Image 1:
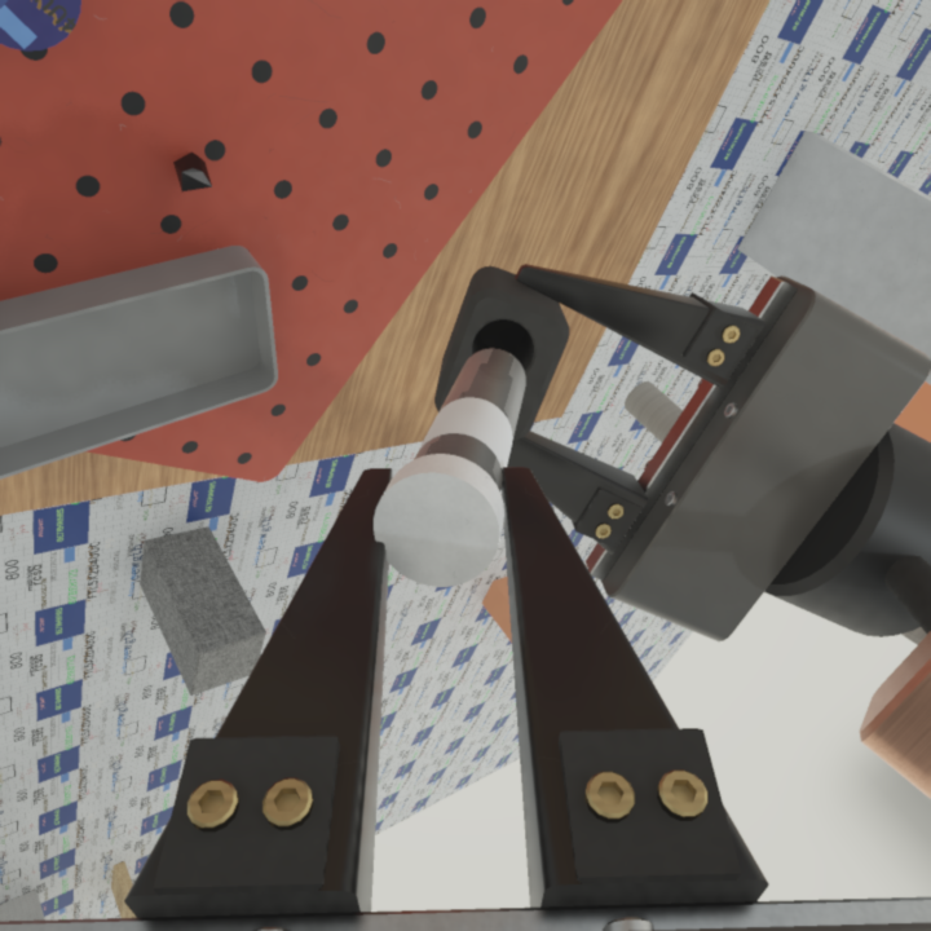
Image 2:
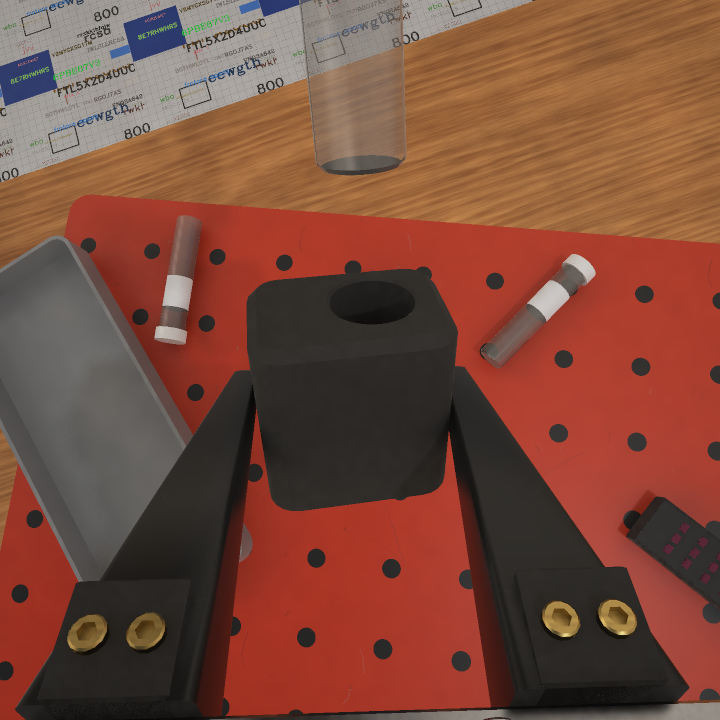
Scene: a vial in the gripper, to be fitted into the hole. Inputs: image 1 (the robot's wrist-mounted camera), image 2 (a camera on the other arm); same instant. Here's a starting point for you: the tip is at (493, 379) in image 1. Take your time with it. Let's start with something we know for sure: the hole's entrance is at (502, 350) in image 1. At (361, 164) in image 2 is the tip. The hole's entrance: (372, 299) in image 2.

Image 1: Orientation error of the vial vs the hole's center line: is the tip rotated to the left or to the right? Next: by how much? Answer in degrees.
6.4 deg right
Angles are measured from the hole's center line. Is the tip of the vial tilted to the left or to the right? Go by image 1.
The tip is tilted to the right.
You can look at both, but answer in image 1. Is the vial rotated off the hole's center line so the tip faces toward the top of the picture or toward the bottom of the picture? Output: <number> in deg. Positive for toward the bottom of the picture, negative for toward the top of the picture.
0.2
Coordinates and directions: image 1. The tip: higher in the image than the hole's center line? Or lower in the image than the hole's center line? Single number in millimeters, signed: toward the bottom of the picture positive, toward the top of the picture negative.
0.4
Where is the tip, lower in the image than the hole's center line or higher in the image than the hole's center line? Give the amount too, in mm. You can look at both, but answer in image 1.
0.4 mm lower
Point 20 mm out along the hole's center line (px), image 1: (504, 370)
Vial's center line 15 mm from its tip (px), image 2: (355, 72)
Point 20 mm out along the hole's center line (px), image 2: (371, 204)
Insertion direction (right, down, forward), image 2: [0.01, 0.80, 0.60]
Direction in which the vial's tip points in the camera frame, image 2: [0.06, 0.85, 0.52]
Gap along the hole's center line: 26.6 mm
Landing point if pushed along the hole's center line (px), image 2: (363, 293)
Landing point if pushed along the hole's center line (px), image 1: (492, 352)
